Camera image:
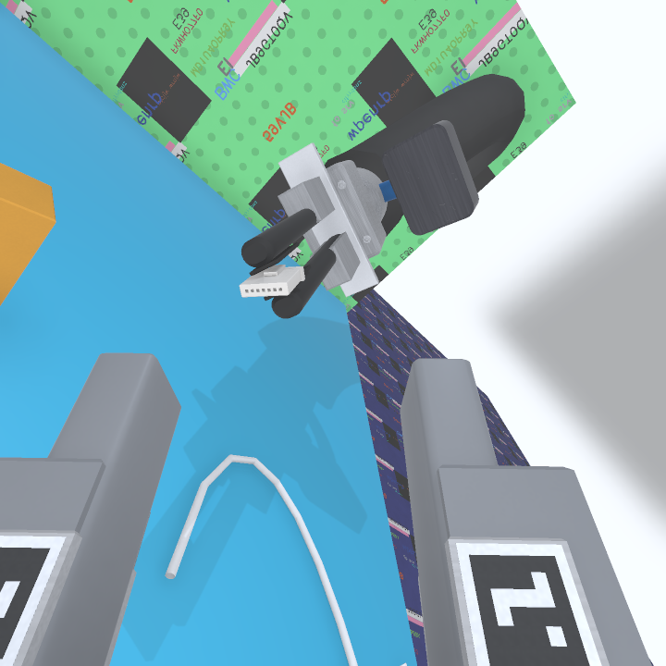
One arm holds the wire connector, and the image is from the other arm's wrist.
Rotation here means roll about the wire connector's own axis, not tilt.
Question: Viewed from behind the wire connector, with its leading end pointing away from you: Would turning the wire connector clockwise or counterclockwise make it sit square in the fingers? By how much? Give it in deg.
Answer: 21 degrees clockwise

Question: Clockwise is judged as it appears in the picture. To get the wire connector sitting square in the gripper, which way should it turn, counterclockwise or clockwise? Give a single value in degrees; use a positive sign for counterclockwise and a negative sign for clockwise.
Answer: 21

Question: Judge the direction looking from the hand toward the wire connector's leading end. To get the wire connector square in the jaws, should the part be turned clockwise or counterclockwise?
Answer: clockwise

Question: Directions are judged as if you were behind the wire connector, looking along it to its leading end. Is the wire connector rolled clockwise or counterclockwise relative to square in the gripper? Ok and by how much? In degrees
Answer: 21 degrees counterclockwise
